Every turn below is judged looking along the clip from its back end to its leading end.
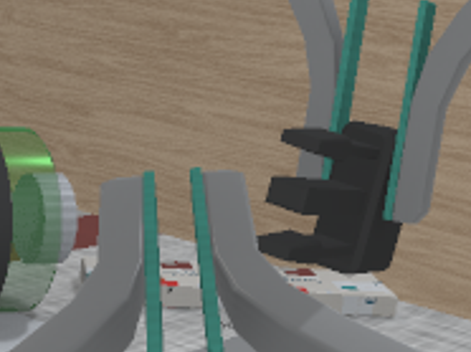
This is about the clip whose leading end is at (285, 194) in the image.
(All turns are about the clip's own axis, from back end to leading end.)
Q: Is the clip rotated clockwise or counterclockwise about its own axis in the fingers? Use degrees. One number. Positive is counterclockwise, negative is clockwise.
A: 6
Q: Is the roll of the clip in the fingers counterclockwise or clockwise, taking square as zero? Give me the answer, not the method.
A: Counterclockwise
